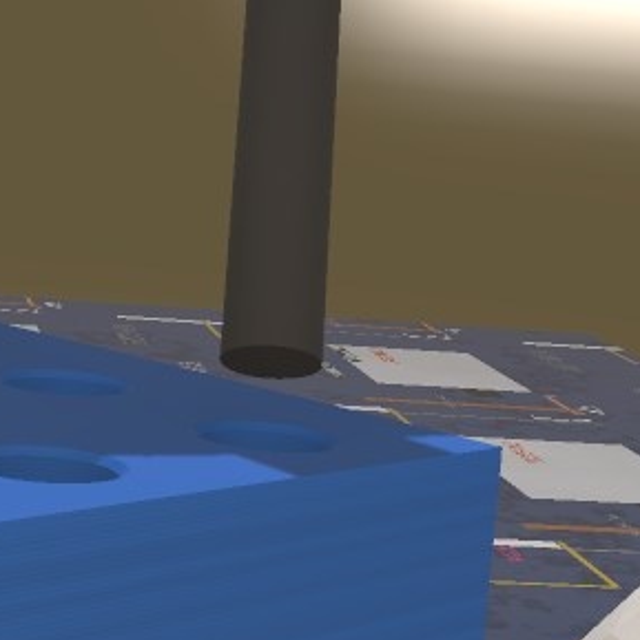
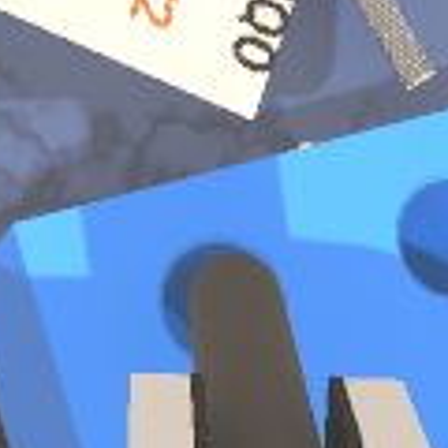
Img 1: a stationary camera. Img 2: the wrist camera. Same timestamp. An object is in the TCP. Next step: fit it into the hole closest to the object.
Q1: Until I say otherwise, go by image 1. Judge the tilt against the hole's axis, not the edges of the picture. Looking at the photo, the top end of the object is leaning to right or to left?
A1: left

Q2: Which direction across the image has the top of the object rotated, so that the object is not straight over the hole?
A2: Left

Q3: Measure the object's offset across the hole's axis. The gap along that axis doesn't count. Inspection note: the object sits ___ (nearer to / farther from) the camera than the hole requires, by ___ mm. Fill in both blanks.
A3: Farther from, 1.4 mm

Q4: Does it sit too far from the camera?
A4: Yes.

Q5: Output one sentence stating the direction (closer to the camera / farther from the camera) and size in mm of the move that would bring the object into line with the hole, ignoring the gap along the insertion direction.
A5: Move it 1.4 mm closer to the camera.

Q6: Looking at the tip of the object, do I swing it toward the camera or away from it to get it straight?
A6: Away

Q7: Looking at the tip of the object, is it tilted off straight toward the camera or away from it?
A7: Toward
